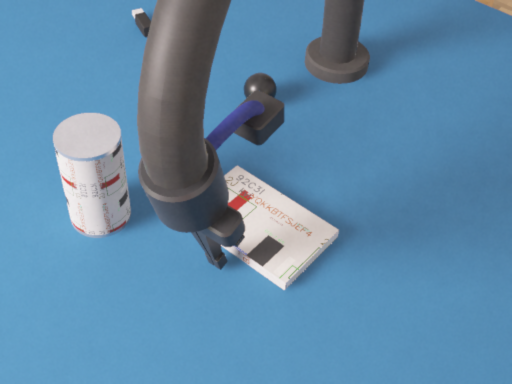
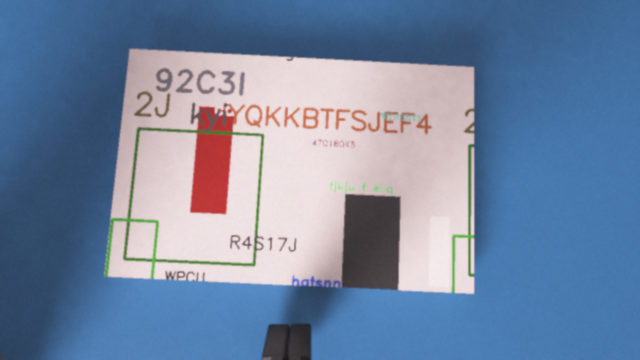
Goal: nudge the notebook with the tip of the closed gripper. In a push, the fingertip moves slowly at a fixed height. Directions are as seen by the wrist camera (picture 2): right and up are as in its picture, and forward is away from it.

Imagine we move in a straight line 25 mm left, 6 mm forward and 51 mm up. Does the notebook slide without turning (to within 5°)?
No

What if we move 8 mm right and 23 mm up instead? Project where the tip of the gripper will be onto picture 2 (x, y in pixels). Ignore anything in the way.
(308, 280)
